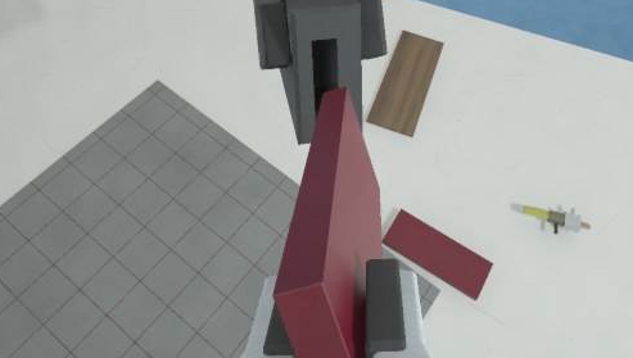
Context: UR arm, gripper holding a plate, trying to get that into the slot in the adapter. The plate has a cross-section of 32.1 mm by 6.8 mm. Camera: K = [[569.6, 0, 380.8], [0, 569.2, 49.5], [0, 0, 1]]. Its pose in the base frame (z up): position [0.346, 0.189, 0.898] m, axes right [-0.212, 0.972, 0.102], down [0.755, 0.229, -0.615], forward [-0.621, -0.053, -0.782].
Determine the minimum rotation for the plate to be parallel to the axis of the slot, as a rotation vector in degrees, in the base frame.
[-10, 5, 11]
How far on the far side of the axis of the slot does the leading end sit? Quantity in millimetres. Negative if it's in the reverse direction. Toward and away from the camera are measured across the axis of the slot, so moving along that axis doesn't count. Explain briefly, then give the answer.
Leading end at (352, 141), slot at (326, 84)
Gap along the axis ≈ 44.9 mm
Pushed straight in, it lands at (325, 78)
Its miss has a component of 5.6 px to the near side
Scale that way ≈ 2.53 px/mm
Offset = 5.6 / 2.53 = 2.2 mm
=> -2.2
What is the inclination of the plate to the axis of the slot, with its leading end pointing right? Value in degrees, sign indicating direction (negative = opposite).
10
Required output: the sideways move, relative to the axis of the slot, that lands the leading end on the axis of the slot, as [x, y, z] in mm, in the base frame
[1.1, 0.5, -2.0]
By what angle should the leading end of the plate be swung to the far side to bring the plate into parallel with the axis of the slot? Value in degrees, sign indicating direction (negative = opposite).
-12
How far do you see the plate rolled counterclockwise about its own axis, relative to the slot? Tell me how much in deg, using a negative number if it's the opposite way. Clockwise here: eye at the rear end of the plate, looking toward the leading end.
15
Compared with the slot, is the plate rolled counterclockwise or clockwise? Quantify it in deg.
counterclockwise, 15 deg
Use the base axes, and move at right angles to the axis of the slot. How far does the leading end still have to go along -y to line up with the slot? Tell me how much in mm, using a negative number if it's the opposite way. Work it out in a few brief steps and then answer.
Move right ≈ -0.6 mm, along [-0.55, 0.80, 0.24]
Move to the far side ≈ 2.2 mm, along [0.32, 0.47, -0.82]
y: -0.6 × 0.8 + 2.2 × 0.47 = 0.6 mm
=> -0.6
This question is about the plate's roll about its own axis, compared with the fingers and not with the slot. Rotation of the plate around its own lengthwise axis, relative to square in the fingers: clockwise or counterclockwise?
counterclockwise
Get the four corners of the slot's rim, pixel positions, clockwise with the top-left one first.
(311, 40), (337, 38), (339, 125), (315, 128)
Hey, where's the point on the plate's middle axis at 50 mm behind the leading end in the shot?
(345, 237)
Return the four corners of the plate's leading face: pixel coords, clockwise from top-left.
(323, 92), (346, 85), (379, 187), (357, 193)
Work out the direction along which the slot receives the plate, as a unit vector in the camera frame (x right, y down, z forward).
[-0.26, -0.35, 0.90]
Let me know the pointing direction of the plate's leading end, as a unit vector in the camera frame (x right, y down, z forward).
[-0.02, -0.23, 0.97]
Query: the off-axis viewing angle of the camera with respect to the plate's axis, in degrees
22 deg
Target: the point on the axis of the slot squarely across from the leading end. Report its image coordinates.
(352, 148)
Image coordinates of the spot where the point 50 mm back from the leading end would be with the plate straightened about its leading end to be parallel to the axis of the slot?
(403, 261)
